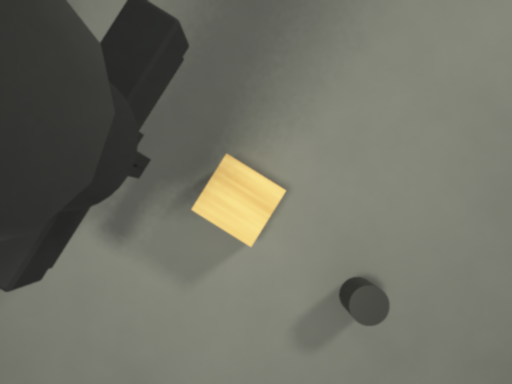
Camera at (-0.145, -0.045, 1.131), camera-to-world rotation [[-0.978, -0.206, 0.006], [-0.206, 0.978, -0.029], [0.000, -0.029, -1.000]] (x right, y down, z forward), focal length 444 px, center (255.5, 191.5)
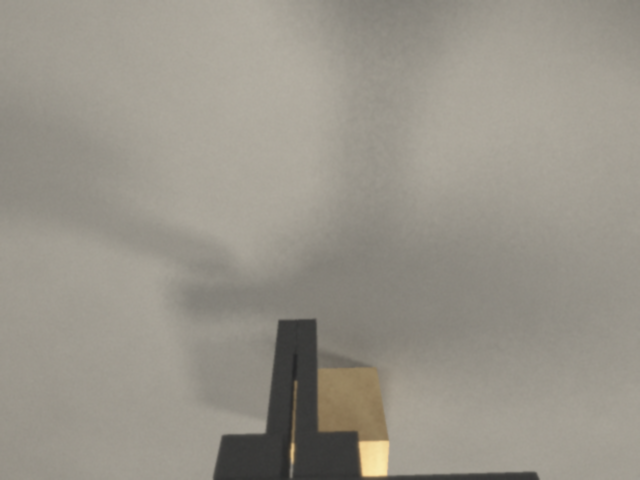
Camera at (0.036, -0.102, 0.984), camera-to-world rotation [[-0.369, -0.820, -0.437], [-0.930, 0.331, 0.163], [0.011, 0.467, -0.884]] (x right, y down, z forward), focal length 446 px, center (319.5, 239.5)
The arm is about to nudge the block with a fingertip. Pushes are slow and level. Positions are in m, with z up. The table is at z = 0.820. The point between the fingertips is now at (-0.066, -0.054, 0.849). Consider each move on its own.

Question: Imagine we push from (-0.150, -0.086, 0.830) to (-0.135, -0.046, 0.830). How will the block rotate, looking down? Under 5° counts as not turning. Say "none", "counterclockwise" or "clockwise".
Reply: none

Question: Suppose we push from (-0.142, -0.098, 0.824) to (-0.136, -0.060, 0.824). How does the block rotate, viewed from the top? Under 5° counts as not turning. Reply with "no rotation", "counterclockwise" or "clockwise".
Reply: no rotation

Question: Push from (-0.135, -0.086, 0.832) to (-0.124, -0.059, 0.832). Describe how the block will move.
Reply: It slides, and turns counterclockwise by about 20° (seen from above).

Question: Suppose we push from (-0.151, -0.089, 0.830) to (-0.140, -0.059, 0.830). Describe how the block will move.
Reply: It slides along with almost no turn.

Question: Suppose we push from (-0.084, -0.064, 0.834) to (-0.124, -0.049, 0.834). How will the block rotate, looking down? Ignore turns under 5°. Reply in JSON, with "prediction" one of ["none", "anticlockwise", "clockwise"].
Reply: {"prediction": "none"}

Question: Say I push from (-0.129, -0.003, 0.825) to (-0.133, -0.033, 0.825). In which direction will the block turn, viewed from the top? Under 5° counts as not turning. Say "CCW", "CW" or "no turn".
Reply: no turn
